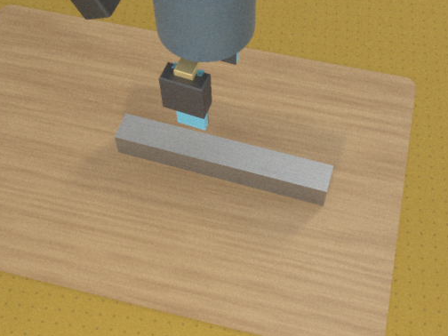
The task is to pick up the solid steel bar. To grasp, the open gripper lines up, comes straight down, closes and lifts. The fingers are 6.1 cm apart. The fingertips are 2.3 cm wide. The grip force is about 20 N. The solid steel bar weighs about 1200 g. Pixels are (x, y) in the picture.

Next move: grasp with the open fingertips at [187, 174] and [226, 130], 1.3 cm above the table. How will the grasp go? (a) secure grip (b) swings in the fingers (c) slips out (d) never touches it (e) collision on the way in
b
